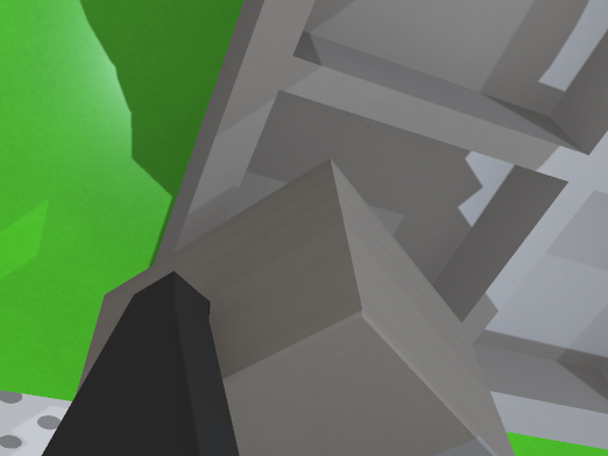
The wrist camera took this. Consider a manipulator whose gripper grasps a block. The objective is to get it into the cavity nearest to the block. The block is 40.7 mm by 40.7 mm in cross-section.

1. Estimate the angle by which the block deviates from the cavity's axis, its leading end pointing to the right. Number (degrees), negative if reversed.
2

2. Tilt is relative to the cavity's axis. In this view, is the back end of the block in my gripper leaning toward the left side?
Yes

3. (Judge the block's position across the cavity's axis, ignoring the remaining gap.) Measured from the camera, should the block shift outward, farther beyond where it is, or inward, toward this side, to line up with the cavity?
Inward

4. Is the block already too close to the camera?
No

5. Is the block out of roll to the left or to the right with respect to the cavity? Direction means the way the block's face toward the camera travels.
right

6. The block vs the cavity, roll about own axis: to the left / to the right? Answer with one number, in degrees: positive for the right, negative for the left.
34

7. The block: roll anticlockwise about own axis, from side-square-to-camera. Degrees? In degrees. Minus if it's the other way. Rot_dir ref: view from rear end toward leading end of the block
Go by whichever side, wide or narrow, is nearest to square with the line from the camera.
32
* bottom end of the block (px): (290,309)
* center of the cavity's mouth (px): (363,260)
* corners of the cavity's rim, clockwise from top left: (278,89), (568,181), (420,377), (181,330)
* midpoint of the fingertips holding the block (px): (288,391)
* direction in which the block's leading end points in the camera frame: [-0.03, -0.57, 0.82]
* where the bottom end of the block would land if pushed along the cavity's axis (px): (287,280)
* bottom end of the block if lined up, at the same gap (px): (371,288)
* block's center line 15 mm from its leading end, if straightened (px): (301,389)
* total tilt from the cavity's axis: 3 degrees
